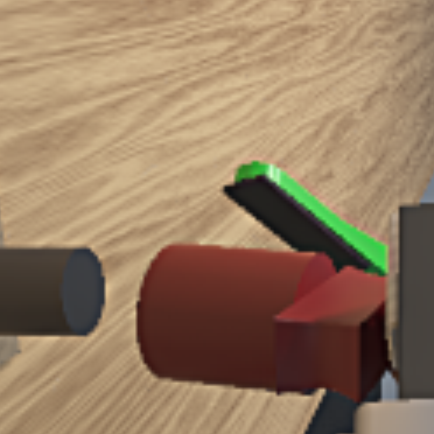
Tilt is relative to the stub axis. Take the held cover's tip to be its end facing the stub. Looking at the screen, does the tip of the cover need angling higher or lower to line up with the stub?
Lower
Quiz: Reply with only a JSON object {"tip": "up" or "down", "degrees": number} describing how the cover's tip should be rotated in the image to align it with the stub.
{"tip": "down", "degrees": 5}
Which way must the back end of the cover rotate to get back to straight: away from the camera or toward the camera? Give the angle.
Away from the camera, 6°
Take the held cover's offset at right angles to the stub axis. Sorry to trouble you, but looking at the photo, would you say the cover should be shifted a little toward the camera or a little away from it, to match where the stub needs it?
away
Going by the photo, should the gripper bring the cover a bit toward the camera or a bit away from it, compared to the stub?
A bit away from the camera, 1.7 mm.
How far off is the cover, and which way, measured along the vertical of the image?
2.8 mm toward the bottom
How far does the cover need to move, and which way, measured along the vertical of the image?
2.8 mm toward the top
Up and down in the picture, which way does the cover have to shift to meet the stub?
Up
